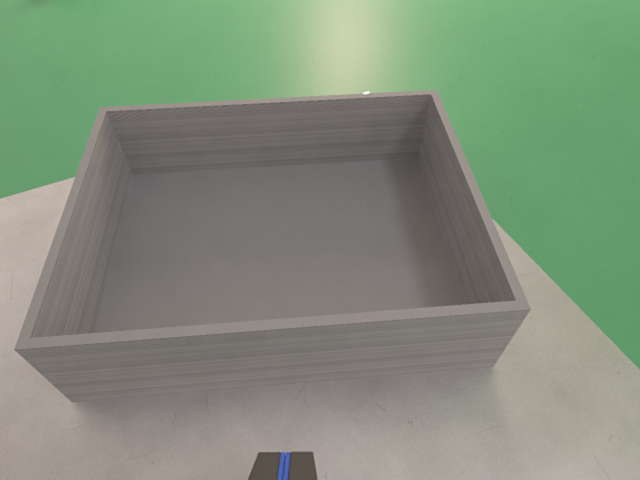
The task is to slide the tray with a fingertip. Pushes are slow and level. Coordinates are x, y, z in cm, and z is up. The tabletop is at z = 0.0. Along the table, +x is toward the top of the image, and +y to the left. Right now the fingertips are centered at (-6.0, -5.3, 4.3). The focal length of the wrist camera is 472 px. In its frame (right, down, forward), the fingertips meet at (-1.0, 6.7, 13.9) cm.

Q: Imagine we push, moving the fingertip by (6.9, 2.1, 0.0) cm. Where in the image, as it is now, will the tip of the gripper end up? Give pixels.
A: (241, 274)

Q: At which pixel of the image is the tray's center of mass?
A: (279, 235)

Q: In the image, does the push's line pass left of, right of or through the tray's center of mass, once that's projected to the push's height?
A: Left of it

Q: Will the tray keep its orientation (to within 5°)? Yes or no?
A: No

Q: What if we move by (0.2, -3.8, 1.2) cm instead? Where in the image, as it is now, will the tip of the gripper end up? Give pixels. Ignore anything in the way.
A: (421, 449)

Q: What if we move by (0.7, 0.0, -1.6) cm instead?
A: (289, 458)

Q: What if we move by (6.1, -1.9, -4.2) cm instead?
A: (341, 345)
